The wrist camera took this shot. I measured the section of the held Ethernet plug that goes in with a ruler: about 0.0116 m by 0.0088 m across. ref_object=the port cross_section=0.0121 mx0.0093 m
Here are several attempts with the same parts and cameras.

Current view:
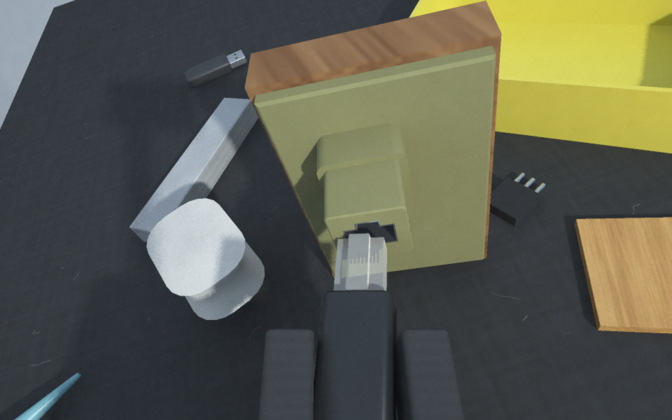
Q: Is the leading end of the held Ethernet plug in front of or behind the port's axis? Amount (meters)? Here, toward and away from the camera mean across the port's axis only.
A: 0.0014 m behind

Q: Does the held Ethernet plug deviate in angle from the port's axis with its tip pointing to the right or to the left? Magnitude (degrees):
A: 6° right

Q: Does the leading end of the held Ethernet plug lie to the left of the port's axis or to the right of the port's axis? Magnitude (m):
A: 0.0022 m left

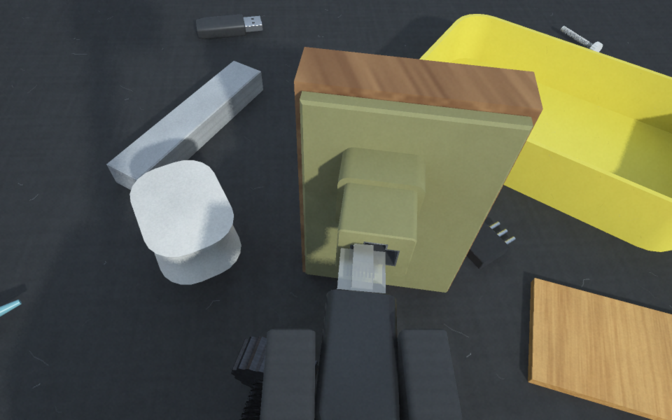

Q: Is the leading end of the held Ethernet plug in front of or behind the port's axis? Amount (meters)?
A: 0.0001 m in front

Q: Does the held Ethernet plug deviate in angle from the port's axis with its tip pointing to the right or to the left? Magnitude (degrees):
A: 3° left

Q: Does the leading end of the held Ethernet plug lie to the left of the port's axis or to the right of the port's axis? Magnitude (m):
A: 0.0030 m left

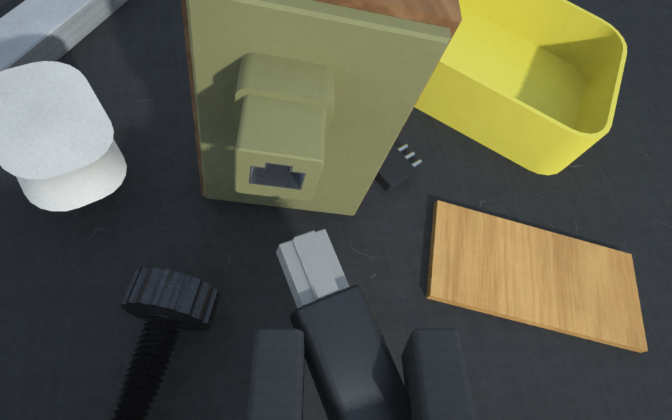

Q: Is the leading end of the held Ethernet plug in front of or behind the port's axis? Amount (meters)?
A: 0.0049 m behind

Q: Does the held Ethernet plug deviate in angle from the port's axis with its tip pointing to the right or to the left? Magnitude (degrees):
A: 25° left

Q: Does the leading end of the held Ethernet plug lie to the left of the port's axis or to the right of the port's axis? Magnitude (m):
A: 0.0067 m right

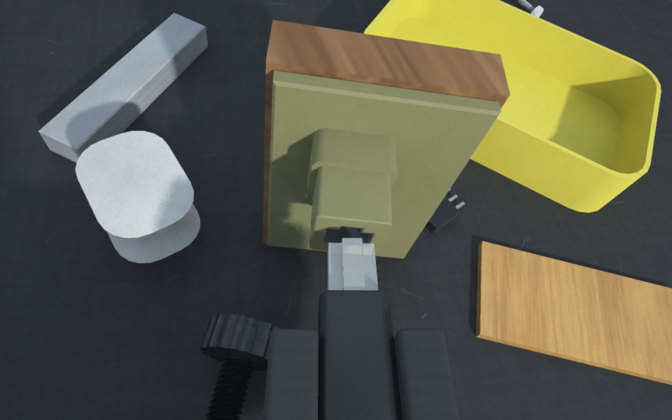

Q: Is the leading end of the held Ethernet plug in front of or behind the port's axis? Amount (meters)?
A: 0.0031 m in front

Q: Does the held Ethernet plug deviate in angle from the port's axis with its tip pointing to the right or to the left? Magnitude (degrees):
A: 3° left

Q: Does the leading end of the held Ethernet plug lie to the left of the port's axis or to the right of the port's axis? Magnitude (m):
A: 0.0006 m right

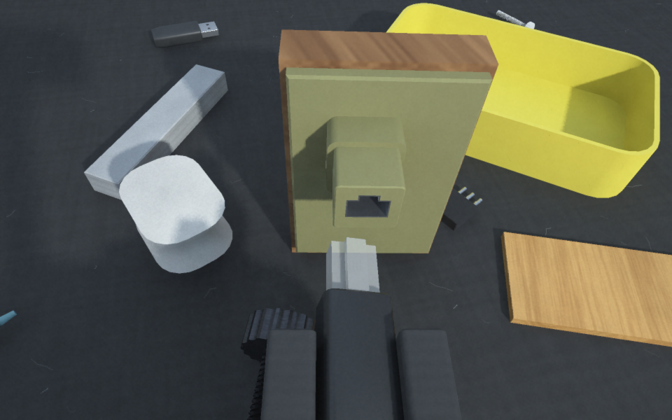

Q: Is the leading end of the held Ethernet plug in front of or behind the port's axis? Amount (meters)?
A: 0.0058 m in front

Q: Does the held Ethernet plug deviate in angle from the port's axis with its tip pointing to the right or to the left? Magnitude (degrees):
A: 0°

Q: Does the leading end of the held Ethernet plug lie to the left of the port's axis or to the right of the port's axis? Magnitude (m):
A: 0.0054 m left

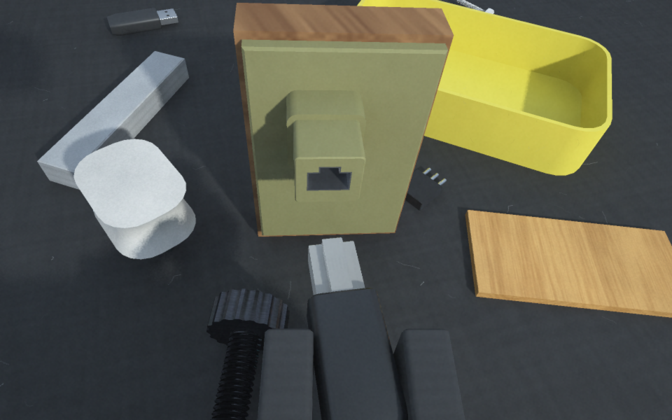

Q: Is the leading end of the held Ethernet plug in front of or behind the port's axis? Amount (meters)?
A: 0.0007 m in front

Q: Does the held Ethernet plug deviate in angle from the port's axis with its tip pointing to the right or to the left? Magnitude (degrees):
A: 5° left

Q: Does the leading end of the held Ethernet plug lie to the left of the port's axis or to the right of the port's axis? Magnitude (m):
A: 0.0013 m left

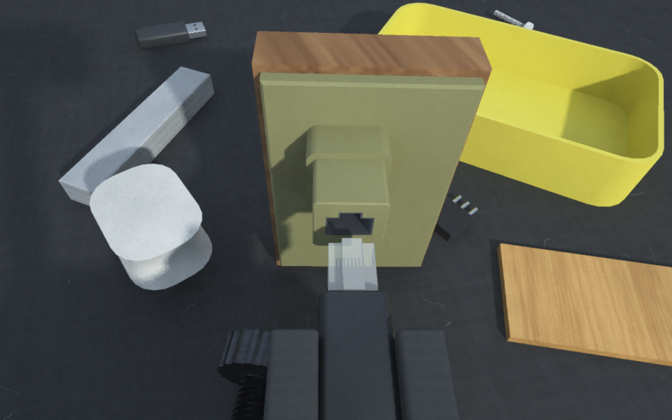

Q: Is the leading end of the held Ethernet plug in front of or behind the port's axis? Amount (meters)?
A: 0.0000 m

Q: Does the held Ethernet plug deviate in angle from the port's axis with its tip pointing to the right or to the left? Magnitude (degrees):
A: 0°

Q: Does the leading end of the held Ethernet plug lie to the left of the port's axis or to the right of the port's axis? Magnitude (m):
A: 0.0000 m

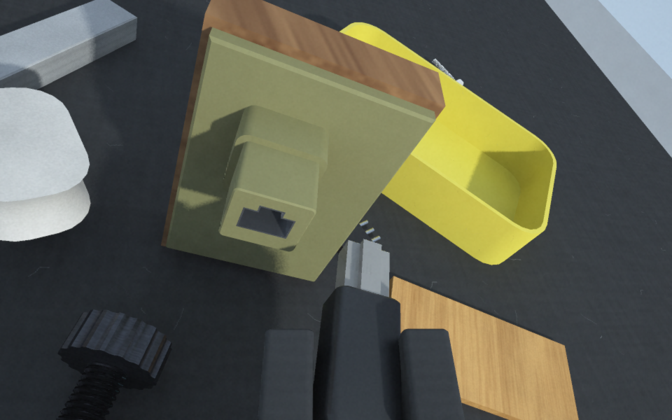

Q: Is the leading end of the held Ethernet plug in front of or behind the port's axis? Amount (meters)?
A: 0.0090 m behind

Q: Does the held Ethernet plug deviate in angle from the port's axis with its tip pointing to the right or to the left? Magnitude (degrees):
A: 4° right

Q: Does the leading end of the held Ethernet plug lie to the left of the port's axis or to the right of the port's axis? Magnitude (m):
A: 0.0253 m right
